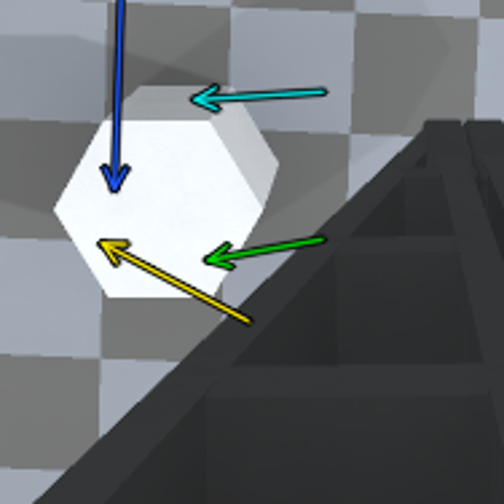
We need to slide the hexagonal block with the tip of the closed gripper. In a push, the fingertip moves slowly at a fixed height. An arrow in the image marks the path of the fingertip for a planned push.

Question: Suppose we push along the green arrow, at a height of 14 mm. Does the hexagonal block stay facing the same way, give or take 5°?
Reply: No

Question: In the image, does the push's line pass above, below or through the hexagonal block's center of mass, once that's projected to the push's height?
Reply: Below it

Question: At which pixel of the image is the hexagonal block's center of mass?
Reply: (173, 185)

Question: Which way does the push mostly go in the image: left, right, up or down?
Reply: left

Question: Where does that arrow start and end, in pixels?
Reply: From (322, 239) to (208, 260)
